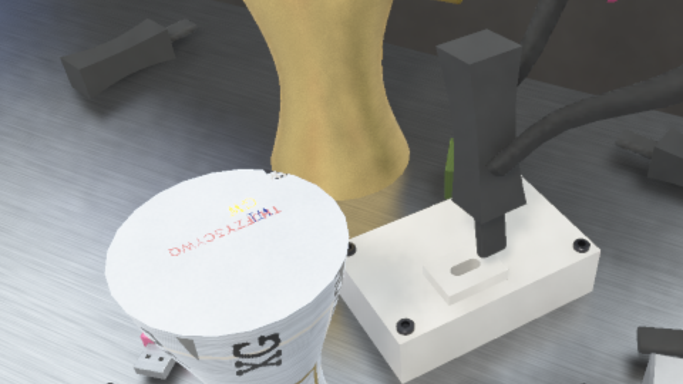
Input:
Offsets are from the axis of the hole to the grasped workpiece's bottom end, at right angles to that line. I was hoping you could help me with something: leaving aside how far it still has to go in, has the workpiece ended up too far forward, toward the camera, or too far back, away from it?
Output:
forward
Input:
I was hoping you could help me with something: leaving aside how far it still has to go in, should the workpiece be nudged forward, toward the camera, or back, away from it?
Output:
back
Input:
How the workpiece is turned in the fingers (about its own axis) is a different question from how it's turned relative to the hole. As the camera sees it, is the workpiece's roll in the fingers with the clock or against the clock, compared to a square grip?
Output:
against the clock
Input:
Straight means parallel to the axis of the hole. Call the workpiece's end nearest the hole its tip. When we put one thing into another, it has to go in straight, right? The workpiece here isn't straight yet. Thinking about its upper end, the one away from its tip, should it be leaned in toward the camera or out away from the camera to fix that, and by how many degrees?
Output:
In toward the camera, 7.4 degrees.
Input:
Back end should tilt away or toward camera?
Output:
toward
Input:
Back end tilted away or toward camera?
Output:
away
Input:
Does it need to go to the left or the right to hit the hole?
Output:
left
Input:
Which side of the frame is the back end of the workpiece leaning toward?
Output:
Left
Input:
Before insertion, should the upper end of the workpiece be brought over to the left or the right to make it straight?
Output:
right
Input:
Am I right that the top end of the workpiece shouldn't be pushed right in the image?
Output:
No
